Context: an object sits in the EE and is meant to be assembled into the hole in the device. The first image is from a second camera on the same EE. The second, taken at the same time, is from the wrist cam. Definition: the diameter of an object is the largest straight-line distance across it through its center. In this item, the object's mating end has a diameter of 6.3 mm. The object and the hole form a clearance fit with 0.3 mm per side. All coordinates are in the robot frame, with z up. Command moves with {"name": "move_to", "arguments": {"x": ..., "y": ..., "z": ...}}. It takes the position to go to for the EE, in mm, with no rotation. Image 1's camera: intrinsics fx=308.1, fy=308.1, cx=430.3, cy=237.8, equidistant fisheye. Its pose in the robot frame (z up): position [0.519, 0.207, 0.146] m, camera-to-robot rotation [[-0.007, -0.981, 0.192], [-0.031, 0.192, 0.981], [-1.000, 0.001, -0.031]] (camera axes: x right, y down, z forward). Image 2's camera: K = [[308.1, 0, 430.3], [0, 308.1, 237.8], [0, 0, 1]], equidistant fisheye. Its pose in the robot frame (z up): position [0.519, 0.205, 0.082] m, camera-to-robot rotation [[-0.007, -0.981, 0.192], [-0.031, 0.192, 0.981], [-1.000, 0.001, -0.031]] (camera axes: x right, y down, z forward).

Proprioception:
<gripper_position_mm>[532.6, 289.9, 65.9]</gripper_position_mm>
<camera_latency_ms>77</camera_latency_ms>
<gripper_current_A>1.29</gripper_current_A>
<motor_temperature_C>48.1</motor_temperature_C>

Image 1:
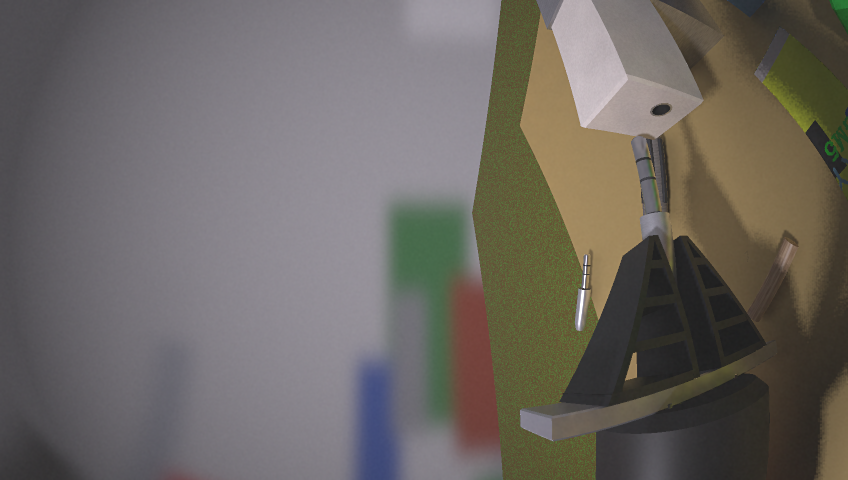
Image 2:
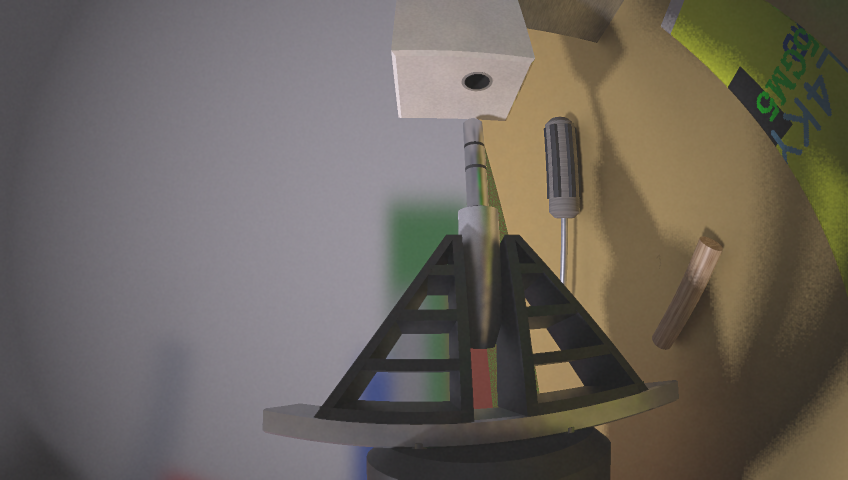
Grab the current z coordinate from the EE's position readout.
65.9
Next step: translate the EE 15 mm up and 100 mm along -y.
{"name": "move_to", "arguments": {"x": 532.6, "y": 189.9, "z": 80.9}}
